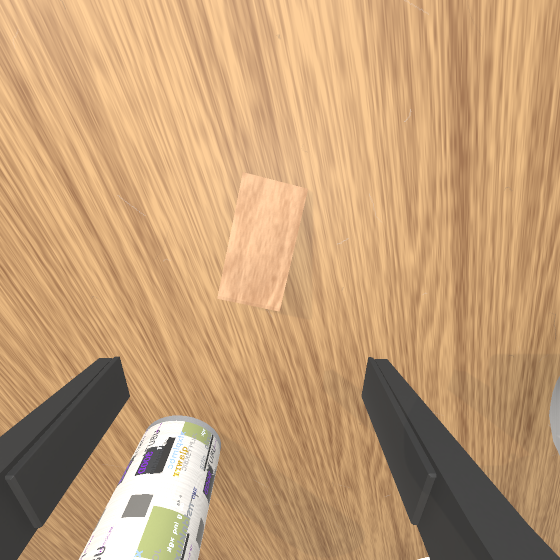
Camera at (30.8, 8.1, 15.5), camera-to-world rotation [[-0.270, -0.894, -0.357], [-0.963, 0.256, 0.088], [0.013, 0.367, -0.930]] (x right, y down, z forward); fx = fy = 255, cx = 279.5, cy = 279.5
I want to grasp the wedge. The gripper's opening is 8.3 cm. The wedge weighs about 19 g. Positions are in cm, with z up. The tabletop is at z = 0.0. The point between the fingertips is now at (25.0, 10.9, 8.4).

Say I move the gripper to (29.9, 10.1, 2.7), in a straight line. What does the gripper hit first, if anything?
Nothing

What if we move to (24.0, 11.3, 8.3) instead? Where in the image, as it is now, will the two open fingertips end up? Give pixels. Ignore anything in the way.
(128, 396) and (353, 396)

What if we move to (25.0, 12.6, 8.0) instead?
(89, 377) and (315, 378)

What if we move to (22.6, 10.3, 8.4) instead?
(171, 420) and (389, 420)

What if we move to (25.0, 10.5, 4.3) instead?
(178, 314) and (344, 315)

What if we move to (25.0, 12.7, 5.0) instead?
(129, 333) and (303, 334)
